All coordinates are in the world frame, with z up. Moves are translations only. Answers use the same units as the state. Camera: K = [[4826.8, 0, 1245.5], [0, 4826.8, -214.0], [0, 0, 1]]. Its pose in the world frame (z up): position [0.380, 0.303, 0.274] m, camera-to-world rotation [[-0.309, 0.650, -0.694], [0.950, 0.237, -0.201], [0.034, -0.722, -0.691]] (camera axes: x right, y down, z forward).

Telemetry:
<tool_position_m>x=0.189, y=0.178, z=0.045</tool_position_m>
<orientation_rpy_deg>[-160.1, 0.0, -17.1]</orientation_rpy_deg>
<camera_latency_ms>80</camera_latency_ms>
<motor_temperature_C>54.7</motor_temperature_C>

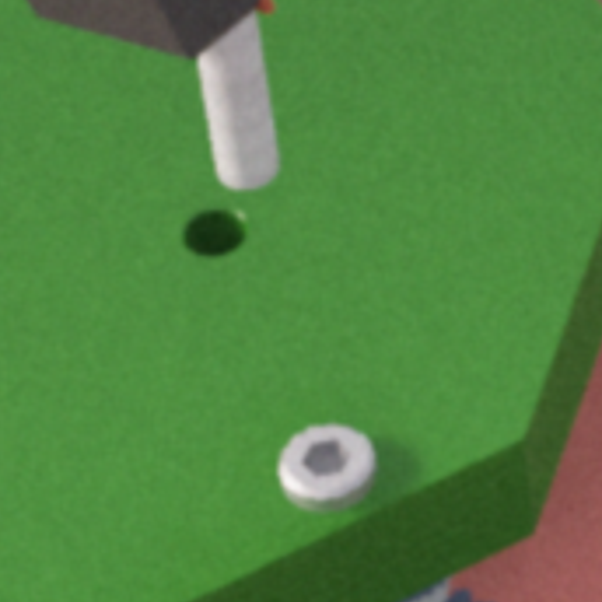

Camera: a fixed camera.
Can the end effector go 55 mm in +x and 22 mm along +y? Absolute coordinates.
x=0.244, y=0.200, z=0.045
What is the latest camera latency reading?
80 ms
